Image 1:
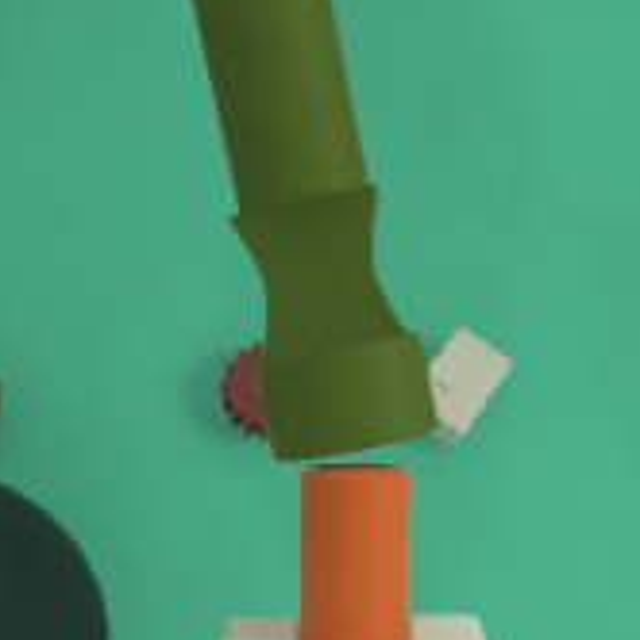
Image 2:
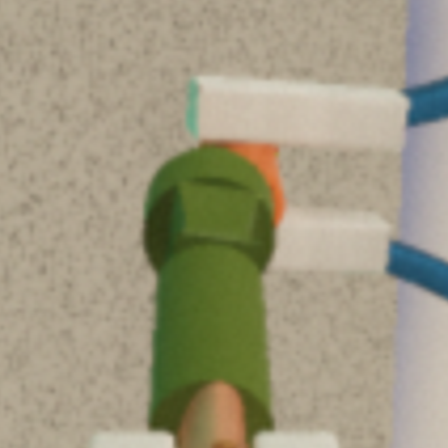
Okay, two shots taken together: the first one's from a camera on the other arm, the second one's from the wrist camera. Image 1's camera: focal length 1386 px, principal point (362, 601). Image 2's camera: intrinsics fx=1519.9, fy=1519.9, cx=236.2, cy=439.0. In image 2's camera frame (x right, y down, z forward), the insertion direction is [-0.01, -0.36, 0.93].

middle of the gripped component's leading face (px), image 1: (357, 443)
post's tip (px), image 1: (355, 466)
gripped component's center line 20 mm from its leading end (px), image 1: (319, 269)
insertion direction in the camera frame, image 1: [-0.01, 0.99, 0.17]
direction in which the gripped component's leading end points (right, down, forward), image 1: [0.21, 0.96, 0.19]
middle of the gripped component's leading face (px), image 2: (209, 206)
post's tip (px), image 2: (245, 207)
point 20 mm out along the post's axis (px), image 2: (248, 238)
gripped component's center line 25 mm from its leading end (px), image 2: (209, 285)
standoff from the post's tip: 2.2 mm
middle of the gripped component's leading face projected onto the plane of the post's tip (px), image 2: (209, 203)
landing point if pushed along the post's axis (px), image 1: (356, 463)
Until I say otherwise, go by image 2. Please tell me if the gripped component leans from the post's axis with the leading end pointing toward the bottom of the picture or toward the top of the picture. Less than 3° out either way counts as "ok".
up
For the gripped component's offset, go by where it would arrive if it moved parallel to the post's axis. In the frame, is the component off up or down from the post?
up
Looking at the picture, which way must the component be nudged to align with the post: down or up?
Down
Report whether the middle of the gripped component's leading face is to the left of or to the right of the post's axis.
left
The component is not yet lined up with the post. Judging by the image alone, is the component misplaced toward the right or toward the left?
Toward the left
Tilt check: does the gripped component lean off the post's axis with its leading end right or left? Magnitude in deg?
0°
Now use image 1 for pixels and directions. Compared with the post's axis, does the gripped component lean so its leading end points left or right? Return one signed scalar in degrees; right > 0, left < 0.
+13
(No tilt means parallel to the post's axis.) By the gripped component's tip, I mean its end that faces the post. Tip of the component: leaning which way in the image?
Right
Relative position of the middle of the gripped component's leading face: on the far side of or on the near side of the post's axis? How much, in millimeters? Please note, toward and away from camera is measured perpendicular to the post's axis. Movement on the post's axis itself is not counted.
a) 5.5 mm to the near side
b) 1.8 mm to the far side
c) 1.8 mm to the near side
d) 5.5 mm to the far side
d
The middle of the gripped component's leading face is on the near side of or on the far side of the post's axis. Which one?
far side
